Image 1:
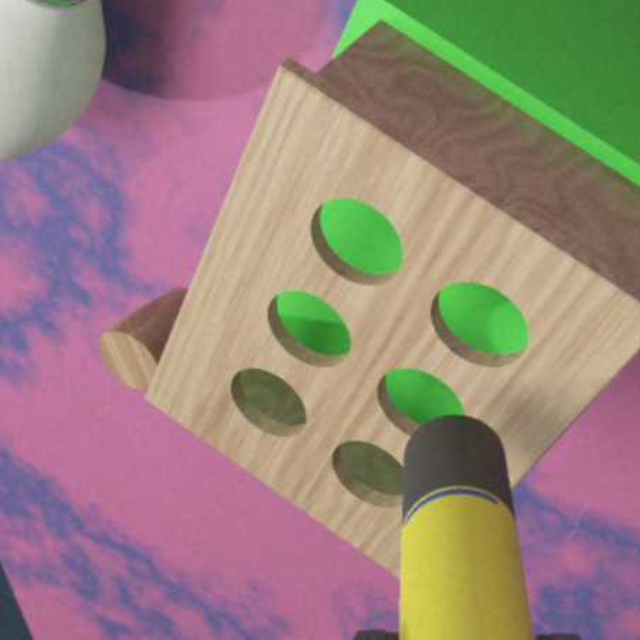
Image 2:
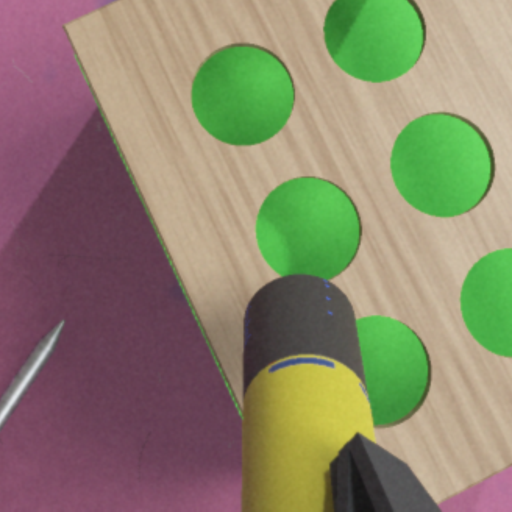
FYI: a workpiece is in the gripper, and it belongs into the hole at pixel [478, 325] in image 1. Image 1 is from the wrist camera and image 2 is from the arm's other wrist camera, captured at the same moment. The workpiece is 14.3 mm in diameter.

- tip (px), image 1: (454, 458)
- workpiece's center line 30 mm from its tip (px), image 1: (463, 597)
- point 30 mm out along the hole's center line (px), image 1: (391, 469)
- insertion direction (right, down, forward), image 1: [0.42, -0.50, 0.76]
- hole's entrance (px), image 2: (377, 371)
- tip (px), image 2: (299, 322)
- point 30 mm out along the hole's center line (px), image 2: (416, 398)
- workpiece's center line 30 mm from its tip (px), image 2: (311, 478)
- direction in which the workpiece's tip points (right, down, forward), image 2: [0.02, -0.30, 0.95]
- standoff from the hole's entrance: 13 mm
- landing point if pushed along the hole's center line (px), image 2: (292, 317)
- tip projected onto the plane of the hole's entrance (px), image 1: (486, 399)
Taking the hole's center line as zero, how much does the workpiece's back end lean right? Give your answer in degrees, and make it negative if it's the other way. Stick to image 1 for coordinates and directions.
16
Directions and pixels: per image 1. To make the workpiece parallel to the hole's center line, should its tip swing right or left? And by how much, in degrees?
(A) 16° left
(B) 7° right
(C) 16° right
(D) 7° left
C
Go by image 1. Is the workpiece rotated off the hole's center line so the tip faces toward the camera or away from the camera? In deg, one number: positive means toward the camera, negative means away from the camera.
-24
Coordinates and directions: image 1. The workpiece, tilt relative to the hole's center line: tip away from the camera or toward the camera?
away
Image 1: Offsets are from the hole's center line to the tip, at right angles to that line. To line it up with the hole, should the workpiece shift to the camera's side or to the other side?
the camera's side
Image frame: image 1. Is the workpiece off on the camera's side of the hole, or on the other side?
the other side
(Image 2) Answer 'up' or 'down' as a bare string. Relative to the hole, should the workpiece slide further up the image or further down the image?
down
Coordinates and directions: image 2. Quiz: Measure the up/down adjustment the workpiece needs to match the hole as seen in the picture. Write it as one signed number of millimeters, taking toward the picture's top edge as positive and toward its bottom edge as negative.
-7 mm
